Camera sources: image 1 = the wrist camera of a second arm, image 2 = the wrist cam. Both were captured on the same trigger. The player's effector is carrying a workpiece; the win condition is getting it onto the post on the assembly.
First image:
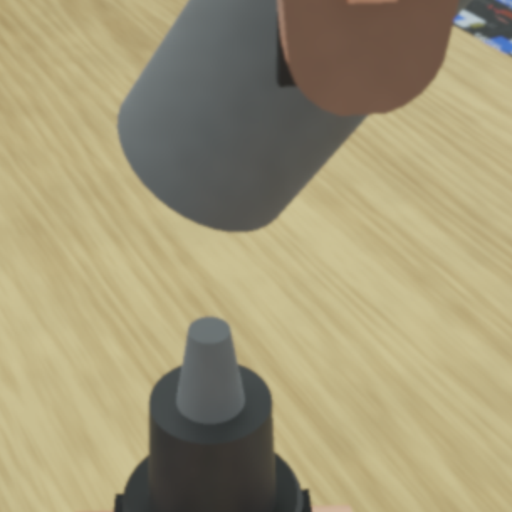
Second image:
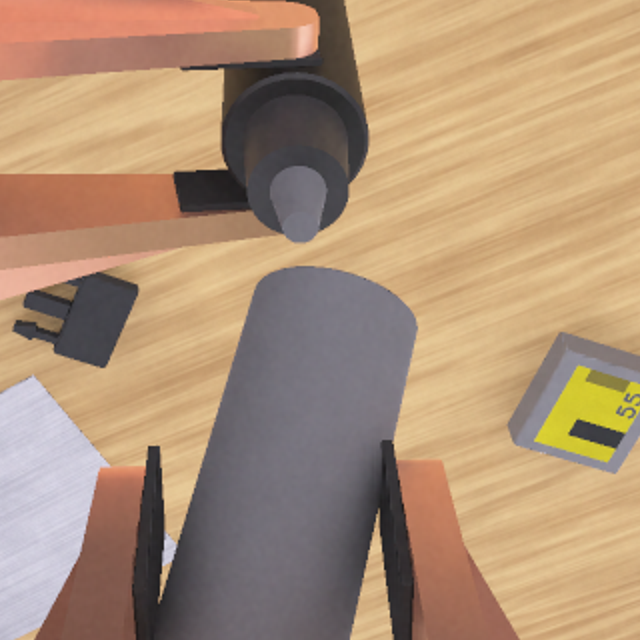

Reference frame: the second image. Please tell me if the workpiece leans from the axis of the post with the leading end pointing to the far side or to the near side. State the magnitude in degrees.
Near side, 28°

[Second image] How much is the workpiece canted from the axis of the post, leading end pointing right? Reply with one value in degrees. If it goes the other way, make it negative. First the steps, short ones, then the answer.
Leading end at (335, 309)
30 mm back along its center line: (262, 592)
If it were straight, that would be at (355, 505)
The difference has a component of 103.4 px left
At about 11.39 px/mm, that's 103.4 / 11.39 = 9.1 mm
Its rear end leans asin(9.1 / 30) = 18° that way, so its leading end points right
Final answer: 18
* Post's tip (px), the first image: (209, 329)
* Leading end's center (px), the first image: (203, 155)
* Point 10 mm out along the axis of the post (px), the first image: (207, 244)
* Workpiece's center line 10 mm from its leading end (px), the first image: (259, 82)
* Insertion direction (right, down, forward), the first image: [0.00, 0.83, 0.56]
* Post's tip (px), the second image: (300, 227)
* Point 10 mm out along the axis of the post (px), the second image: (303, 272)
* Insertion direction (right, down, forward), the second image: [-0.03, -0.44, 0.90]
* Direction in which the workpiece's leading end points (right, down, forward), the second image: [0.24, -0.80, 0.55]
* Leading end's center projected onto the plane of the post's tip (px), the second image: (327, 226)
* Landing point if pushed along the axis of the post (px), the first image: (206, 310)

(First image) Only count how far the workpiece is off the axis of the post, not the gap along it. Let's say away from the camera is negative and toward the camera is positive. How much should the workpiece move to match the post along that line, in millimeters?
+3.1 mm
